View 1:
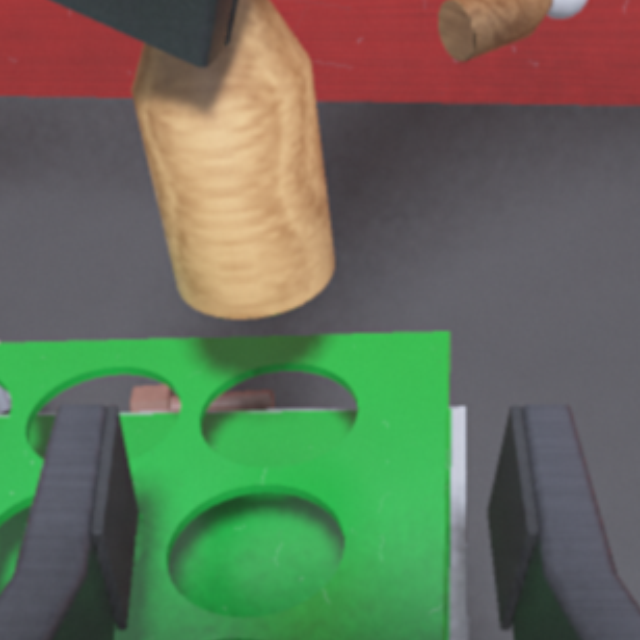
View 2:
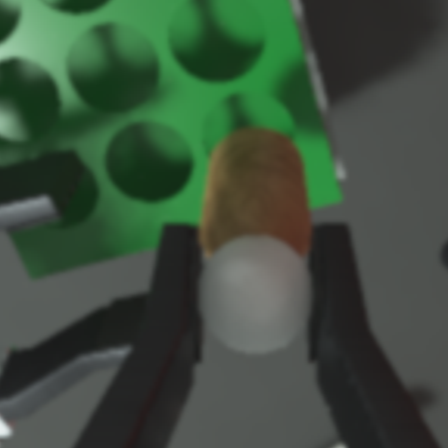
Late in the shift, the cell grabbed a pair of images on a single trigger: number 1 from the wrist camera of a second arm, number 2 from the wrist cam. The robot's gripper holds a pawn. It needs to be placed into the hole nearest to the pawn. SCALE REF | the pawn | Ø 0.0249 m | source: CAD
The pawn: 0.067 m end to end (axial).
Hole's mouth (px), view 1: (278, 413)
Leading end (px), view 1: (255, 272)
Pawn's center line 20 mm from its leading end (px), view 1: (235, 157)
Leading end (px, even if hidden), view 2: (256, 170)
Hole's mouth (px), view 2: (248, 135)
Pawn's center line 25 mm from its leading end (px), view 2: (256, 217)
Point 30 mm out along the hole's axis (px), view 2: (248, 181)
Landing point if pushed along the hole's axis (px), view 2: (255, 131)
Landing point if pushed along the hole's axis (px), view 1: (276, 403)

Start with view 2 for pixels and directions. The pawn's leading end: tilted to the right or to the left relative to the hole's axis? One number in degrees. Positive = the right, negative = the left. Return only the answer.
+0.8

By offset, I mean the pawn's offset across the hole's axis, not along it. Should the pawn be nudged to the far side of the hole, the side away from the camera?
Yes

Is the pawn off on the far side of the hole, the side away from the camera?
No

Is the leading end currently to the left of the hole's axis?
No

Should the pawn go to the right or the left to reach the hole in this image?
The left

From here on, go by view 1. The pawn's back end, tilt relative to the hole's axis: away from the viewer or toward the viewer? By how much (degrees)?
0.4° toward
